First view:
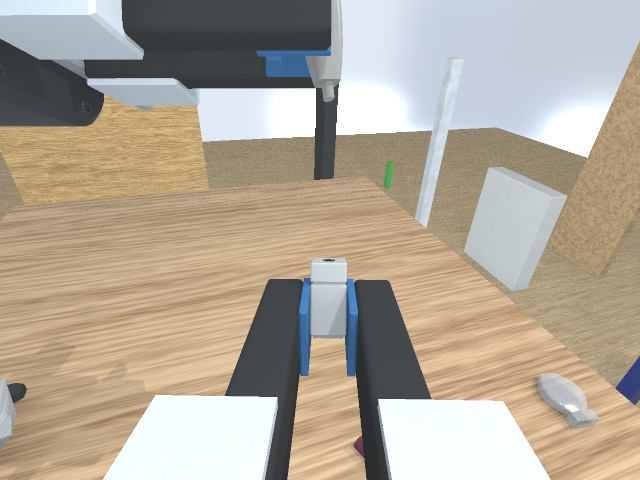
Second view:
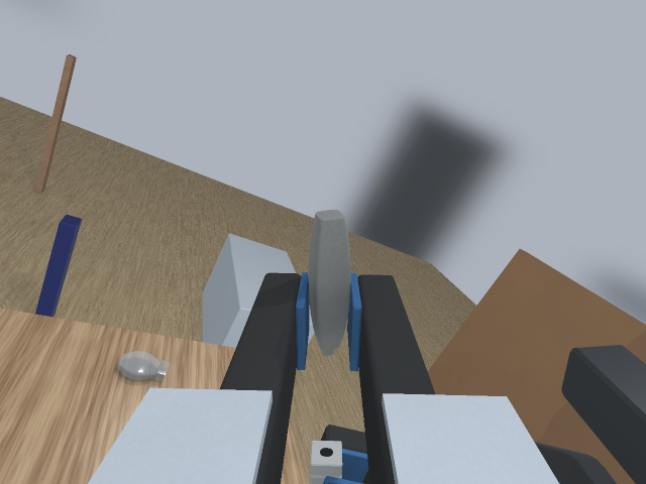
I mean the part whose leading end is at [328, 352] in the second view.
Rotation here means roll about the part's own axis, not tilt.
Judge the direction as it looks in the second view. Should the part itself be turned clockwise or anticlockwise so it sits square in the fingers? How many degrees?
21° clockwise
